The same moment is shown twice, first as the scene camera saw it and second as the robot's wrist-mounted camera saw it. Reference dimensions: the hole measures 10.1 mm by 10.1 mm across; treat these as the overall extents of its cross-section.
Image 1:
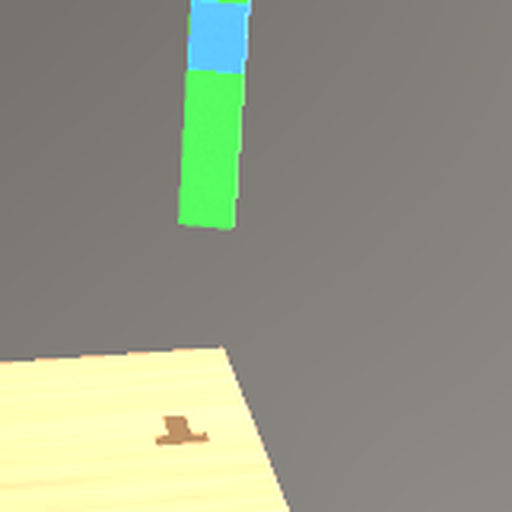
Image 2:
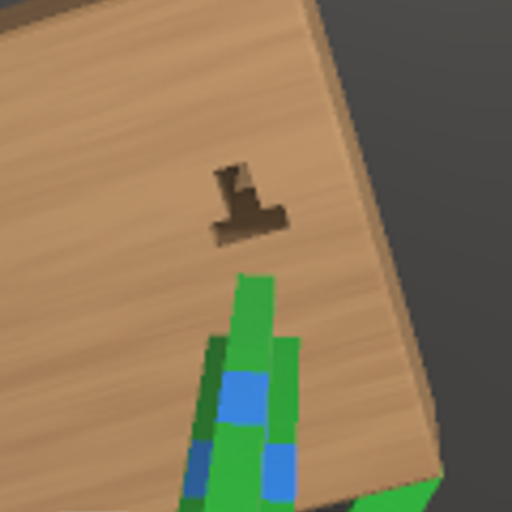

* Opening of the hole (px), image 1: [178, 429]
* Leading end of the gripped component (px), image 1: [209, 215]
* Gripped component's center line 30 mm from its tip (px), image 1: [219, 50]
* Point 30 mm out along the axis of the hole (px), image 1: [183, 285]
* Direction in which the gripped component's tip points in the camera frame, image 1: [-0.03, 0.83, 0.56]
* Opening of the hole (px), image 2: [241, 202]
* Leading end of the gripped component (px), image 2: [255, 318]
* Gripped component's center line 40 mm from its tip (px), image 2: [238, 477]
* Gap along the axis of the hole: 43.6 mm
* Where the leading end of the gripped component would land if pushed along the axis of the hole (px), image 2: [271, 194]
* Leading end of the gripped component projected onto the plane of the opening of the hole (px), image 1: [199, 428]
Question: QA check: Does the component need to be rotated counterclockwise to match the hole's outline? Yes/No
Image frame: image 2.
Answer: Yes
